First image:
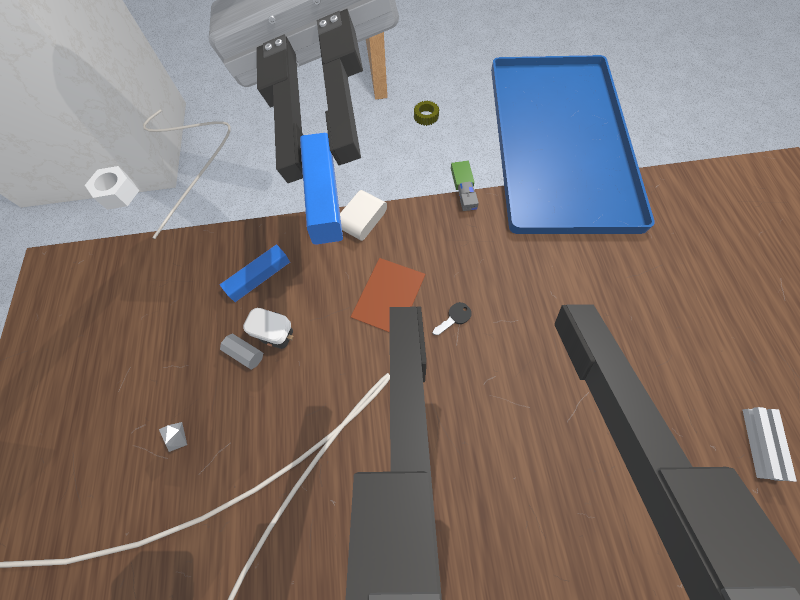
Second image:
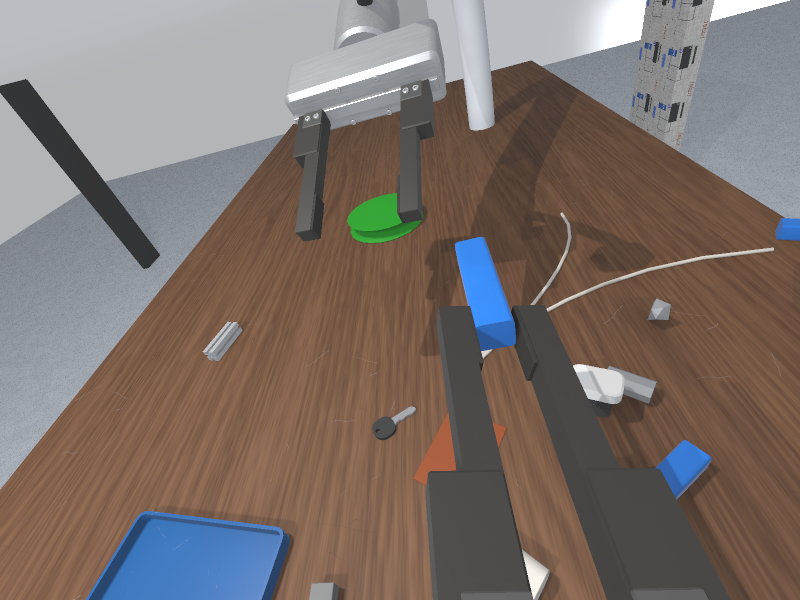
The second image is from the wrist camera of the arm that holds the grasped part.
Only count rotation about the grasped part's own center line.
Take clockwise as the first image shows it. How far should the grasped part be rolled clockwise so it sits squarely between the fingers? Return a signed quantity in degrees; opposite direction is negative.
-15
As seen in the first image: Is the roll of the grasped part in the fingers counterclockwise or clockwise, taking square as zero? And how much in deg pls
Clockwise, 15°
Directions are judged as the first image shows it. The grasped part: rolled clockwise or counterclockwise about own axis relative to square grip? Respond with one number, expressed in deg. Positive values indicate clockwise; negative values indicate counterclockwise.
15
